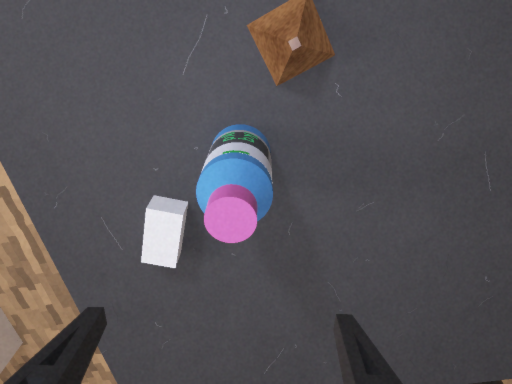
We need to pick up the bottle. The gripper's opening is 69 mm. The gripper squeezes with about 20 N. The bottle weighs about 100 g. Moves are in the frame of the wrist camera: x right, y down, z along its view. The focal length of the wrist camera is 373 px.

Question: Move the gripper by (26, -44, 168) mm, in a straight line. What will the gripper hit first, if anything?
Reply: The bottle
